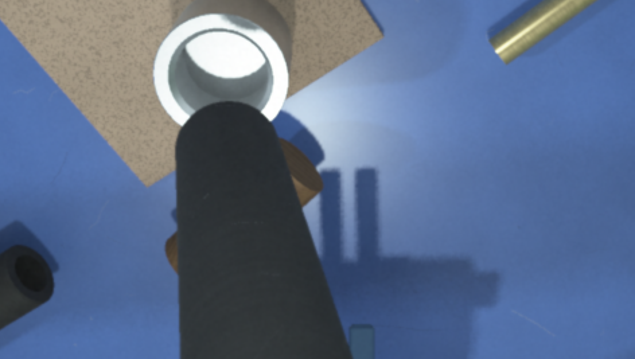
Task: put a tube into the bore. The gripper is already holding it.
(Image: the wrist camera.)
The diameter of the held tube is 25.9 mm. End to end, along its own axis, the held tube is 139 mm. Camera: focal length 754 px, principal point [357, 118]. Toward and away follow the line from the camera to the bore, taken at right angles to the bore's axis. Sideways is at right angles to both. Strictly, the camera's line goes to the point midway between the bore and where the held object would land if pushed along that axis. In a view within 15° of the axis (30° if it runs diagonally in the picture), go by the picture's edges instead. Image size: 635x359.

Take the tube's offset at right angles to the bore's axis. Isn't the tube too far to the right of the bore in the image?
Yes
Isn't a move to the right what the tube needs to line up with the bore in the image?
No
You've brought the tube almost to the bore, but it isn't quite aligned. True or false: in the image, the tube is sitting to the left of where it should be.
False
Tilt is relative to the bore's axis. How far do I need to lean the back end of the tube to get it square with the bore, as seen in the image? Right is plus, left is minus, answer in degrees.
-10°
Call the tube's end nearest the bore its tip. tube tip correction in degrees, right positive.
10
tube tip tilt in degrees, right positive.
-10
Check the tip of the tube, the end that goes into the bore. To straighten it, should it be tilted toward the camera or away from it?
Toward the camera
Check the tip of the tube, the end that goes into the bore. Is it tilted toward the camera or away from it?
Away from it
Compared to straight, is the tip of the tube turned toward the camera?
No
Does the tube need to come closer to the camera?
No.
